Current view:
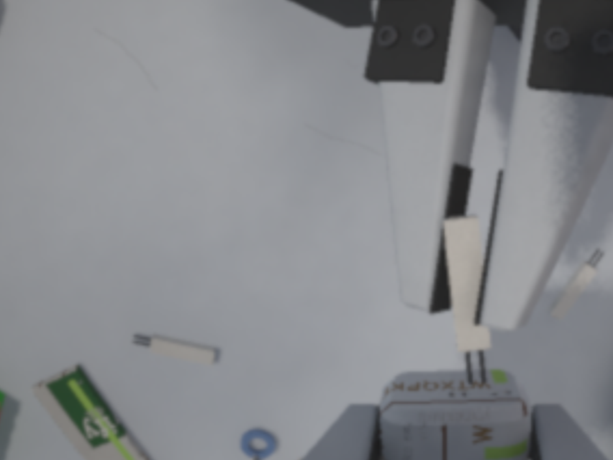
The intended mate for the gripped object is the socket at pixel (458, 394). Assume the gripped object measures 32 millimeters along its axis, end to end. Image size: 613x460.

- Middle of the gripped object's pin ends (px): [477, 383]
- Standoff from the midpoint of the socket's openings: 2.3 mm
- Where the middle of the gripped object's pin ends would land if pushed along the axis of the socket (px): [477, 393]
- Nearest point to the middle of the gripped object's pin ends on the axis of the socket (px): [458, 383]
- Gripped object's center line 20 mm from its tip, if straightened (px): [477, 281]

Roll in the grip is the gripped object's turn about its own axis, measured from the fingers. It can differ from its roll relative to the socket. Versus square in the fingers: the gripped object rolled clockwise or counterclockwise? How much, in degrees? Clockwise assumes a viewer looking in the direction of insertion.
Hard to tell from this view: probably between 24.0° counterclockwise and 78.0° counterclockwise. A closer look or another angle would help.

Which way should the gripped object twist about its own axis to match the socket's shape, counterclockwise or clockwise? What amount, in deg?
Unclear from this view: somewhere between 26.0° clockwise and 28.0° counterclockwise. I'd look again from closer, or from another side.

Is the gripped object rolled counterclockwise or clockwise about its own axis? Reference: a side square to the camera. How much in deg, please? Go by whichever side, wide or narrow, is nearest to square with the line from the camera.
Can't tell exactly from this view: probably between 34.0° clockwise and 20.0° counterclockwise. I'd look again from closer, or from another side.

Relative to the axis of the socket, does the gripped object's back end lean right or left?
Left

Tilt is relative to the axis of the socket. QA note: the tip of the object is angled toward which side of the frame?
Right

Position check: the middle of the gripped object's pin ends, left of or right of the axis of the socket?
Right

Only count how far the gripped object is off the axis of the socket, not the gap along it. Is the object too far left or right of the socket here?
right
